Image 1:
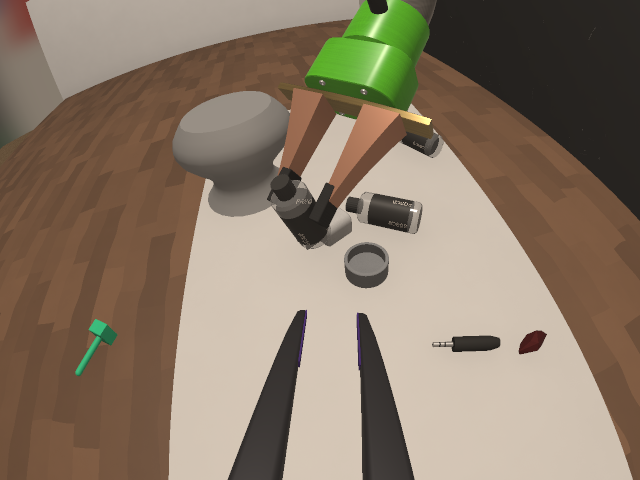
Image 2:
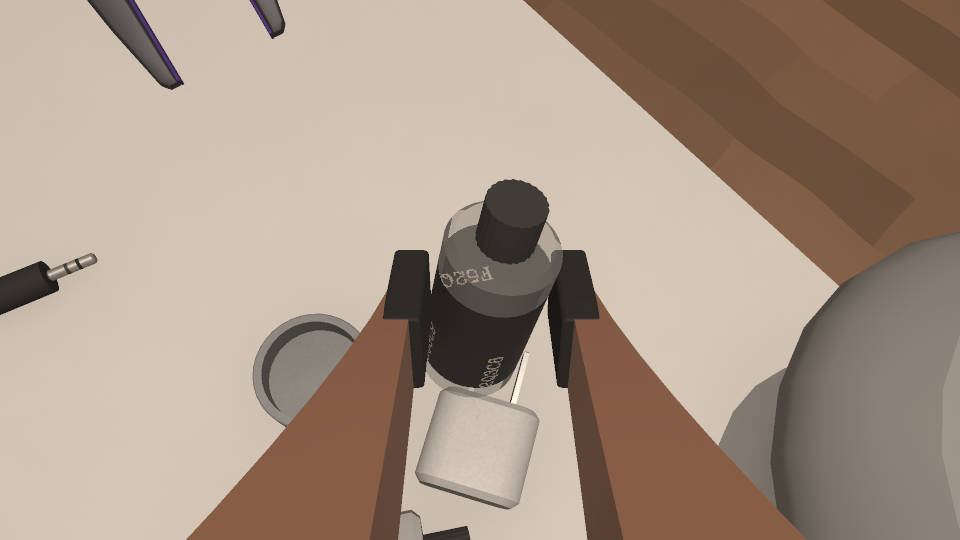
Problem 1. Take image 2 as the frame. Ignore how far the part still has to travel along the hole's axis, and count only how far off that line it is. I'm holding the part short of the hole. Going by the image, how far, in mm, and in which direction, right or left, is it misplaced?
44 mm, right

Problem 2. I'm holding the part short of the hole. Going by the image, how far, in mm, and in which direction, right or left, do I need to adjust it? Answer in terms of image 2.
44 mm, left

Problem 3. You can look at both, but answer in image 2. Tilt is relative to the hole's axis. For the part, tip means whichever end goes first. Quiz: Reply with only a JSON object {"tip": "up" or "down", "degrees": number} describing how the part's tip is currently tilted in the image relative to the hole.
{"tip": "down", "degrees": 16}

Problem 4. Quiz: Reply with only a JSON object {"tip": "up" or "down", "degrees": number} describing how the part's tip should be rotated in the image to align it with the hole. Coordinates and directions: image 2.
{"tip": "up", "degrees": 16}

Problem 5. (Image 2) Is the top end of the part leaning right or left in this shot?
Right.

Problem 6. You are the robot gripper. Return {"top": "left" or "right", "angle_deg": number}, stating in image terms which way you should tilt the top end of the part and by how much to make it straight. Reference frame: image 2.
{"top": "left", "angle_deg": 6}

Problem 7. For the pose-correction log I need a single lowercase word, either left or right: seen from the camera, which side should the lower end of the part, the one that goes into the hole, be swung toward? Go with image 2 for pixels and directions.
right

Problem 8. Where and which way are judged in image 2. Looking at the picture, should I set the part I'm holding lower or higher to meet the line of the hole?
lower

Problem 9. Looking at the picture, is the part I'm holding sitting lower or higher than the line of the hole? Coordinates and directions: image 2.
higher
